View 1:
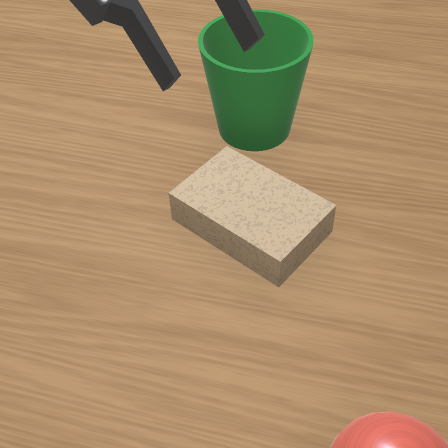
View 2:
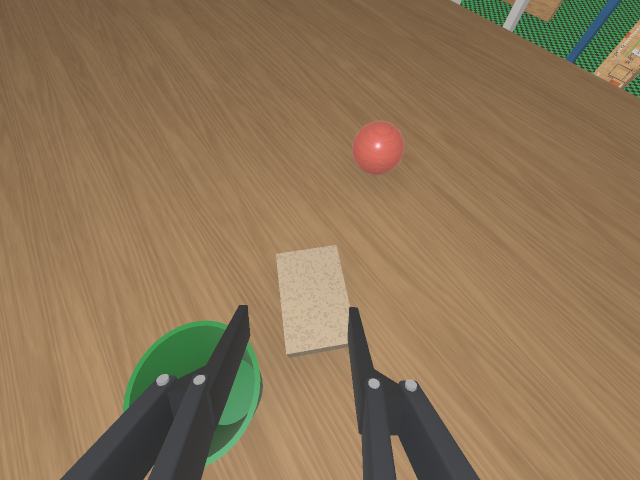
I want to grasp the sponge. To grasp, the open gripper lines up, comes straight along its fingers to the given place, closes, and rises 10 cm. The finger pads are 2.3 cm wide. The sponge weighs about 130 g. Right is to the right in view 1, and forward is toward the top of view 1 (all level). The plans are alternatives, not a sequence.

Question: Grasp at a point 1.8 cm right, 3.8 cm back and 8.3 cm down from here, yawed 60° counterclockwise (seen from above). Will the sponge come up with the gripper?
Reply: No.

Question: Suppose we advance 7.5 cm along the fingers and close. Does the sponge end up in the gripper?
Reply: No

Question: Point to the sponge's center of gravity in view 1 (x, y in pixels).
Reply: (251, 212)

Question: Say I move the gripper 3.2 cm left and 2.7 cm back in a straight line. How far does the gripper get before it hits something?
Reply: All the way
